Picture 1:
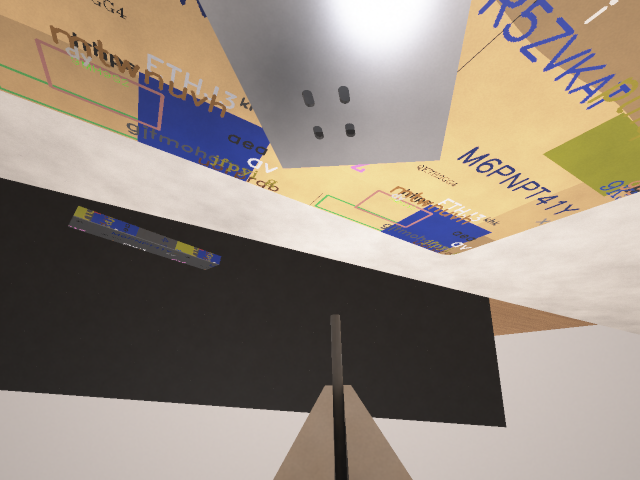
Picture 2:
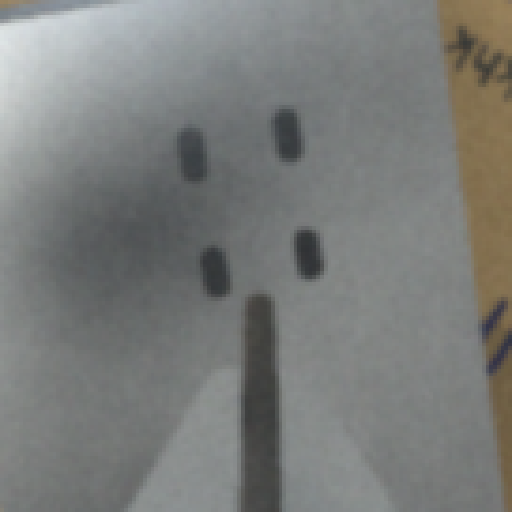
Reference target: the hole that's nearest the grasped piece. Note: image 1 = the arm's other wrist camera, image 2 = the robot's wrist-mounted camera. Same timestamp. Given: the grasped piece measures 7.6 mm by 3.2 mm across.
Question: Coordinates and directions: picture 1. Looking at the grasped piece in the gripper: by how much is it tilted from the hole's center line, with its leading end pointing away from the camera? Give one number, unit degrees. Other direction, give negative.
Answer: 1
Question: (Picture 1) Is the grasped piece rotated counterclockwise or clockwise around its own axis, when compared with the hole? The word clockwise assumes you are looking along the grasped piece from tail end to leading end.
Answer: Clockwise
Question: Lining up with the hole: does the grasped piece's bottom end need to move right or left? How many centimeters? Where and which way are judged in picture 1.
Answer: Right, 0.01 cm
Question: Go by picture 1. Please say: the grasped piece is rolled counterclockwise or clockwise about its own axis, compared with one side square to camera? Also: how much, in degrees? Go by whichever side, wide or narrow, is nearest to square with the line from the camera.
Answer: 0°
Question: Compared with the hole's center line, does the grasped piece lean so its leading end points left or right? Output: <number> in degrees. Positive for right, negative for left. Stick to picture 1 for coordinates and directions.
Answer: -7
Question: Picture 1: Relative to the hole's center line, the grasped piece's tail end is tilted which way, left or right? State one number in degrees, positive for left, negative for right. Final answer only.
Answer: -7
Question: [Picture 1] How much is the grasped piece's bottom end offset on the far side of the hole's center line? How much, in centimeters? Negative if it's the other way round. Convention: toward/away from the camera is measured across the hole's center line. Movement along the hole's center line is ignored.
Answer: -0.02
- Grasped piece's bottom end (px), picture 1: x=335, y=317
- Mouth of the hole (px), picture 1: x=350, y=130
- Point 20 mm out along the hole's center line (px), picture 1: x=347, y=165
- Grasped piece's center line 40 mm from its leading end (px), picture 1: x=340, y=459
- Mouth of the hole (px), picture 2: x=192, y=154
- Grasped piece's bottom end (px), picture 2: x=259, y=327
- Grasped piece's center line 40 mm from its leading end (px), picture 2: x=261, y=500
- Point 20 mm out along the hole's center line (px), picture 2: x=203, y=183
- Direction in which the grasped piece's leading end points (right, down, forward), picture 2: [-0.02, -0.33, 0.94]
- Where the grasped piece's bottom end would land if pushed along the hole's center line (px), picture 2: x=193, y=155
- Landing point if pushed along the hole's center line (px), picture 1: x=349, y=130
